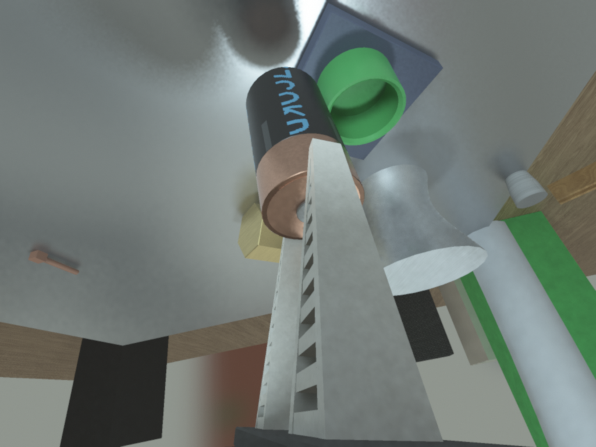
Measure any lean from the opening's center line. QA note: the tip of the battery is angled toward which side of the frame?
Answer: Left
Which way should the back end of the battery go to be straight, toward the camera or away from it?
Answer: Away from the camera, by 6°.
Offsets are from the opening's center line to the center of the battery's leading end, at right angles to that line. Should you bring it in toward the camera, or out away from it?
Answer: Out away from it
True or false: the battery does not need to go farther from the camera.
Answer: False
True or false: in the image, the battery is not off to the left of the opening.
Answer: False
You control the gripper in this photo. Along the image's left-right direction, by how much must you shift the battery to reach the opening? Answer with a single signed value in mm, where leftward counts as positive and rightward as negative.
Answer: -33.8 mm
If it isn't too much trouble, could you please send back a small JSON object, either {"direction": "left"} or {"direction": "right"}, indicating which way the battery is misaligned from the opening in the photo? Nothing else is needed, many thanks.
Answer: {"direction": "left"}
